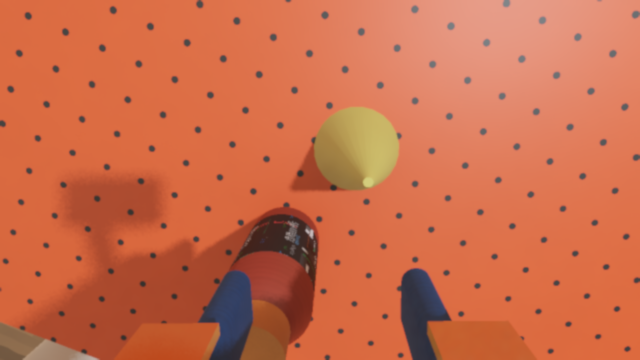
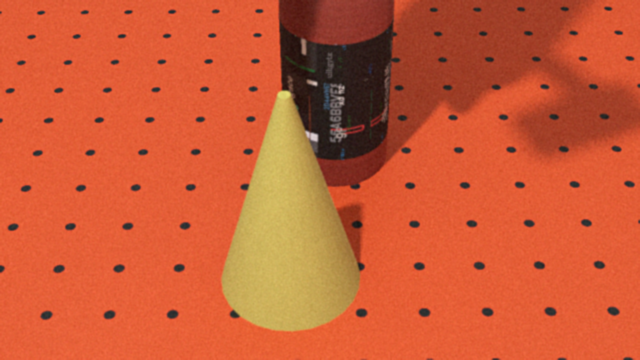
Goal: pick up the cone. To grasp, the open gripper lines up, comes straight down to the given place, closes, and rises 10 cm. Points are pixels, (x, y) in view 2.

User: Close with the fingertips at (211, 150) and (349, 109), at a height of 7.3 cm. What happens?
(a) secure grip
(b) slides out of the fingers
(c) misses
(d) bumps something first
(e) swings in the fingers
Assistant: a
